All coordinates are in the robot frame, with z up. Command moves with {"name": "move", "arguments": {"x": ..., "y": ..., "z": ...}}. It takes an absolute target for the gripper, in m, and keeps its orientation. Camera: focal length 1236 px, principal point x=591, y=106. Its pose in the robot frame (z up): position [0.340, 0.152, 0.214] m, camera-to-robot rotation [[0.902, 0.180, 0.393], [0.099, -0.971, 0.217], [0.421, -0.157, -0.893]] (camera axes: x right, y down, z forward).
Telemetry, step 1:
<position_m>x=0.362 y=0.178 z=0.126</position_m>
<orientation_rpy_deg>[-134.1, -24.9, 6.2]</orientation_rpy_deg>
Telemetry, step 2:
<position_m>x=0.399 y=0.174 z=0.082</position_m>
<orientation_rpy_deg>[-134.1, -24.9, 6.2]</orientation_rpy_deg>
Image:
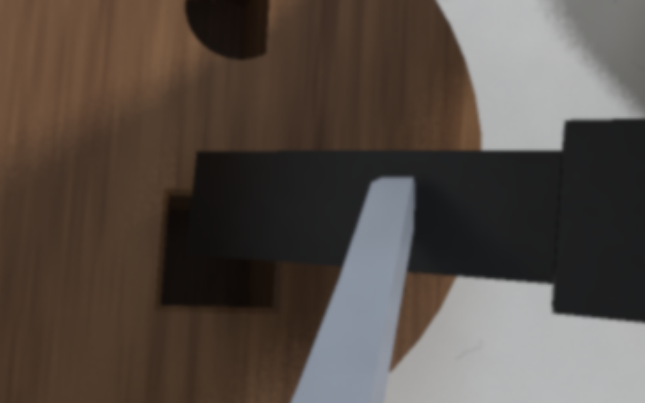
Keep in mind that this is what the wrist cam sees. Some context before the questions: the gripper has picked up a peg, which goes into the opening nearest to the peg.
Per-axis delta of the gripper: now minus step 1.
x=0.037 y=-0.004 z=-0.044
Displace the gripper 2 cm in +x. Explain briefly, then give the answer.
Now at x=0.399 y=0.174 z=0.082
Move by x=0.020 y=0.000 z=0.000
x: 0.399 + 0.020 = 0.419
y: 0.174 + 0.000 = 0.174
z: 0.082 + 0.000 = 0.082
=> {"name": "move", "arguments": {"x": 0.419, "y": 0.174, "z": 0.082}}
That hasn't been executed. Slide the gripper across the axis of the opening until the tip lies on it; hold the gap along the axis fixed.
{"name": "move", "arguments": {"x": 0.399, "y": 0.168, "z": 0.082}}
